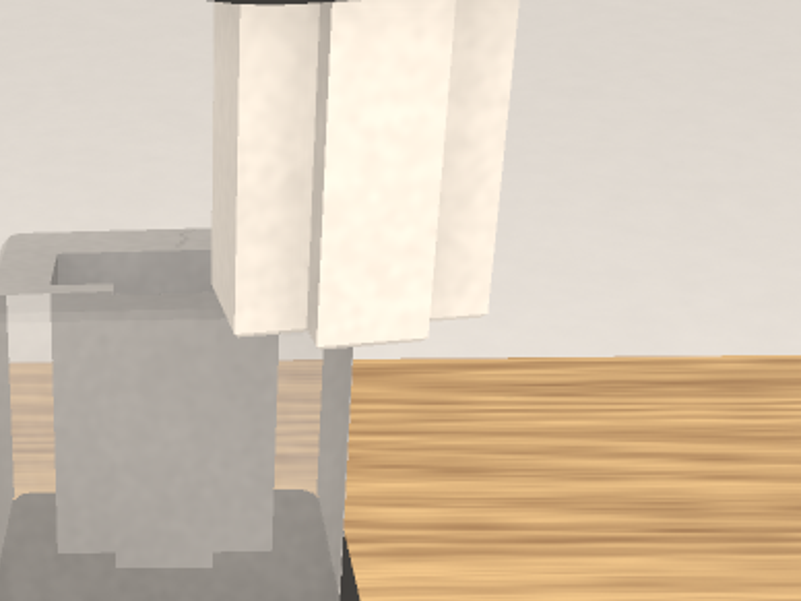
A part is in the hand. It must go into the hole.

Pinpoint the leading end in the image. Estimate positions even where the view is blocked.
[344, 303]
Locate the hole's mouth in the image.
[164, 266]
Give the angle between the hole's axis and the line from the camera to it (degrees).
76
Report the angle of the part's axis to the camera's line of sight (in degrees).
69
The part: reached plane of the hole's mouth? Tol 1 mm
Yes
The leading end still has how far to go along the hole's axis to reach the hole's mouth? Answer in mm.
1 mm
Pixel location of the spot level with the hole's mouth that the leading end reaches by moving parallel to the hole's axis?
[344, 318]
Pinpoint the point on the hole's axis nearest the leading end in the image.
[164, 252]
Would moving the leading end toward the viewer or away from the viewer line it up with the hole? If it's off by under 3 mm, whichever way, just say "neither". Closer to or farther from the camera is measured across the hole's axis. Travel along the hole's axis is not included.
Away
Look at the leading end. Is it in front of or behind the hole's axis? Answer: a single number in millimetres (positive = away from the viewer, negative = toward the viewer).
-11
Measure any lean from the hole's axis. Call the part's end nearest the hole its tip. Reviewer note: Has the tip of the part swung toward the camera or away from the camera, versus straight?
The tip has swung 6° away from the camera.
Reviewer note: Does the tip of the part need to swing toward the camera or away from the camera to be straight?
The tip needs to swing 6° toward the camera.
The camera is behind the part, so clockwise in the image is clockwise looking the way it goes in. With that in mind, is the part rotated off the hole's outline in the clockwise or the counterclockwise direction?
It's rotated off in the counterclockwise direction.
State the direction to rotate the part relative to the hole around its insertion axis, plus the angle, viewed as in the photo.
clockwise, 8°
